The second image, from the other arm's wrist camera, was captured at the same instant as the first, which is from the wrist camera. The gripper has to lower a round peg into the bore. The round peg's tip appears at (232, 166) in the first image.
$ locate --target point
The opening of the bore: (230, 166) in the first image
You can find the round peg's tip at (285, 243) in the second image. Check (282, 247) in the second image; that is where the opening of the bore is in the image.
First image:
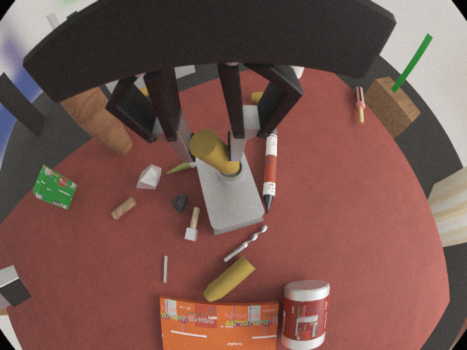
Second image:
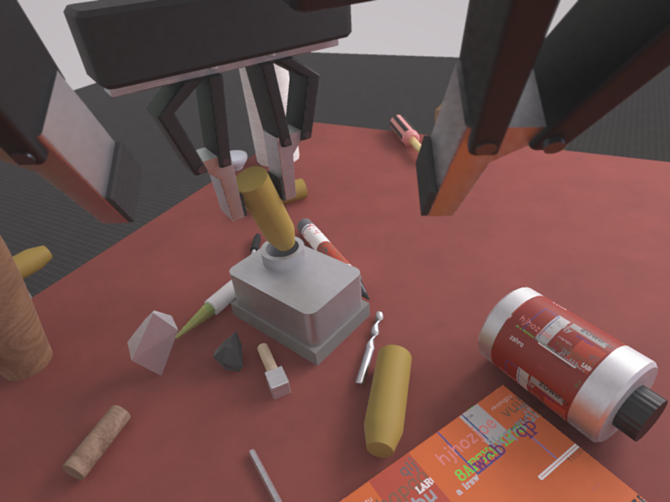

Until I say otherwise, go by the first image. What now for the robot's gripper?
Tilt the round peg's back end 18 deg to the right and 9 deg further from the camera, pivoting on its lower end. Move the round peg 2 mm to the left and 2 mm further from the camera. Then slide it straight in.
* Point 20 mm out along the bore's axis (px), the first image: (230, 158)
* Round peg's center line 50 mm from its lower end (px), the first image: (213, 150)
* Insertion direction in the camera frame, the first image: [0.00, 0.38, 0.93]
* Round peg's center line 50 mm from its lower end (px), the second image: (260, 197)
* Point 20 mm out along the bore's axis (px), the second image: (278, 224)
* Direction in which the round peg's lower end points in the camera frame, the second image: [0.24, 0.58, 0.78]
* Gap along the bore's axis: 4 mm
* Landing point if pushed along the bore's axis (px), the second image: (286, 247)
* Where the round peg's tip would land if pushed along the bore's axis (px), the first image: (232, 168)
